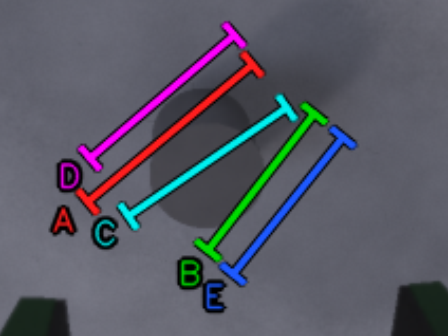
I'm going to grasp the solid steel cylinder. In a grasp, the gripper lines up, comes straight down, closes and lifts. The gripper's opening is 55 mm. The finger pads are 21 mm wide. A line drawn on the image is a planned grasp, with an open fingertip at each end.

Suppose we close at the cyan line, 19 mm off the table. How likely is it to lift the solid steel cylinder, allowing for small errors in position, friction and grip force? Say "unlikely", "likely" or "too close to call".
likely
